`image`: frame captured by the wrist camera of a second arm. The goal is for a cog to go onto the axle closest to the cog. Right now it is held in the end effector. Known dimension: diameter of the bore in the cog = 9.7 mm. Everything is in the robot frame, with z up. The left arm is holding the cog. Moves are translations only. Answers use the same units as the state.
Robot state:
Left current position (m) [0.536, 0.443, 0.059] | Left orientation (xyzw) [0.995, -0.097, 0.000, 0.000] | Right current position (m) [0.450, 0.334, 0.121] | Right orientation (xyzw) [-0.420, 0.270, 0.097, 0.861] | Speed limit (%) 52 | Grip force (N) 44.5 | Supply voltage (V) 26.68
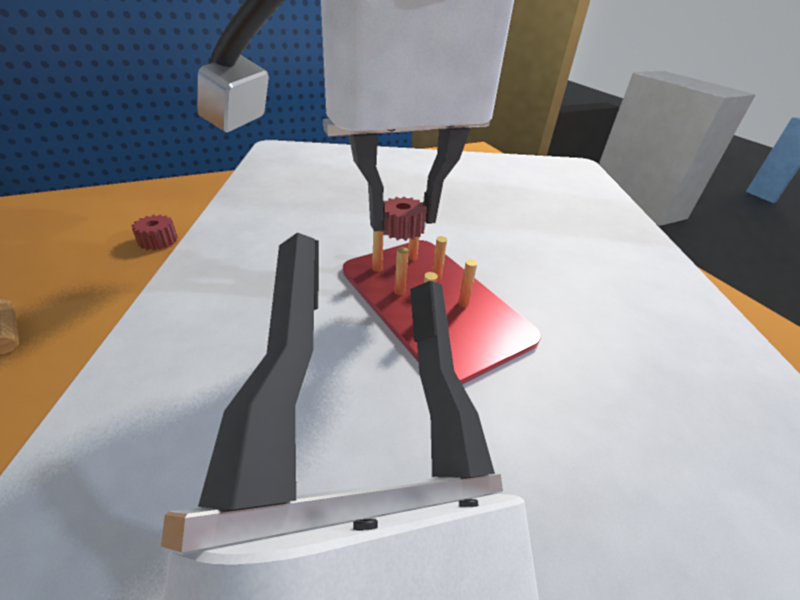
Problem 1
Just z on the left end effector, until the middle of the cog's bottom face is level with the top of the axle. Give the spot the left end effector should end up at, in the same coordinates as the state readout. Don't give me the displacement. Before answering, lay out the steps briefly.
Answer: Now at [0.536, 0.443, 0.059]
Move by [0.000, 0.000, -0.013]
x: 0.536 + 0.000 = 0.536
y: 0.443 + 0.000 = 0.443
z: 0.059 - 0.013 = 0.046
Answer: [0.536, 0.443, 0.046]
